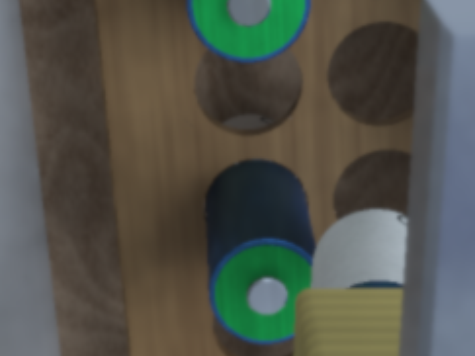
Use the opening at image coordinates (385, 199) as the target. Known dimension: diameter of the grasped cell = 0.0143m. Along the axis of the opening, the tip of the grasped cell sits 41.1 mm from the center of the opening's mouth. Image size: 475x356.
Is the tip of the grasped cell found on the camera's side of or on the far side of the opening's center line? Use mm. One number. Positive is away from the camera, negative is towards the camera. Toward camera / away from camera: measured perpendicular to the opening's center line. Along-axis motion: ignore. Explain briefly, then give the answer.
Tip at [375, 267], opening at [385, 199]
Gap along the axis ≈ 41.1 mm
Pushed straight in, it lands at [339, 147]
Its miss has a component of 63.0 px towards the camera
Scale that way ≈ 6.66 px/mm
Offset = 63.0 / 6.66 = 9.5 mm
=> -9.5
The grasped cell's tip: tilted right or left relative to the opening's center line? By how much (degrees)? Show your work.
Tip at [375, 267]
10 mm back along its center line: [377, 303]
If it were straight, that would be at [387, 305]
The difference has a component of 8.4 px left
At about 9.42 px/mm, that's 8.4 / 9.42 = 0.9 mm
Its back end leans asin(0.9 / 10) = 5° that way, so its tip points right
=> Right, 5°
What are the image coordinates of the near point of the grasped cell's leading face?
[357, 210]
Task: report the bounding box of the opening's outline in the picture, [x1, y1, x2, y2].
[333, 149, 438, 247]
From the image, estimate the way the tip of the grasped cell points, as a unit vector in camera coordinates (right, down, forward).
[0.11, -0.32, 0.94]
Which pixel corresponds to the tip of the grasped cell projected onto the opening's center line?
[431, 328]
